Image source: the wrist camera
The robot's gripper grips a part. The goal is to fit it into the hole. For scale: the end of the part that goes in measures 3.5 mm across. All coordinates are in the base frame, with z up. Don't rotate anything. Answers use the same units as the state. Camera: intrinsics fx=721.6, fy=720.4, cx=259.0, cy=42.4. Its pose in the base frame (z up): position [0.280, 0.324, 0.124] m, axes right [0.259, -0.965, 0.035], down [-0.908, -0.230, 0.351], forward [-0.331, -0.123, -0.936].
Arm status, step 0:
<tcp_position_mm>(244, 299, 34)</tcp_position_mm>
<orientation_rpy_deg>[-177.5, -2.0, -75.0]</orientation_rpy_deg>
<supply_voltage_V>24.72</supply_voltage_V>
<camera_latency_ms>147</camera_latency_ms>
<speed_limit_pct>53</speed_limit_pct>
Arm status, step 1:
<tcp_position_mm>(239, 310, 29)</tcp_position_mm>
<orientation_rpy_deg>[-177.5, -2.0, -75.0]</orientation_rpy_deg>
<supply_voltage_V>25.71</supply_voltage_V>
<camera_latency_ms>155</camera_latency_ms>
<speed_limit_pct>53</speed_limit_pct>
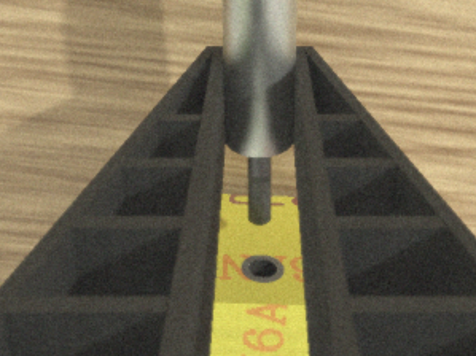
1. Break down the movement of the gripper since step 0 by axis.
(-5, 11, -5)
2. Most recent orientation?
[-177.5, -2.0, -75.0]
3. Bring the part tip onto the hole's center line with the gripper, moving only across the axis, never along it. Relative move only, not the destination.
(0, -1, 5)
